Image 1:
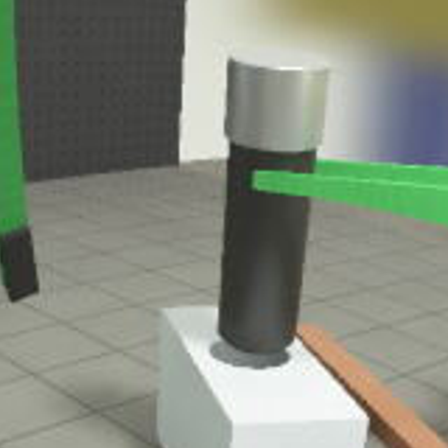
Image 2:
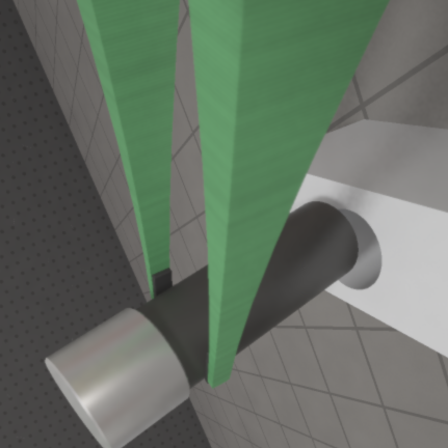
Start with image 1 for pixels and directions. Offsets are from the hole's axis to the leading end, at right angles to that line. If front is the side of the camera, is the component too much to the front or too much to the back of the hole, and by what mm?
Too much to the back, 6.9 mm.
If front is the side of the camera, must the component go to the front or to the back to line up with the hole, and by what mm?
To the front, 6.9 mm.
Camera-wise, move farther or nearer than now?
Nearer
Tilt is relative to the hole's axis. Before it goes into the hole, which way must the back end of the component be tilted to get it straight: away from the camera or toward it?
The back end must be tilted 9° away from the camera.
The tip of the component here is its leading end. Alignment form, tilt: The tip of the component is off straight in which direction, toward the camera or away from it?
The tip is off straight by 9° away from the camera.
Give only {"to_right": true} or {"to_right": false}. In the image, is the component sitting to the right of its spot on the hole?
{"to_right": true}
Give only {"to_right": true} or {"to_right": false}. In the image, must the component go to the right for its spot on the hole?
{"to_right": false}
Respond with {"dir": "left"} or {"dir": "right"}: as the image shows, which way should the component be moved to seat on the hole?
{"dir": "left"}
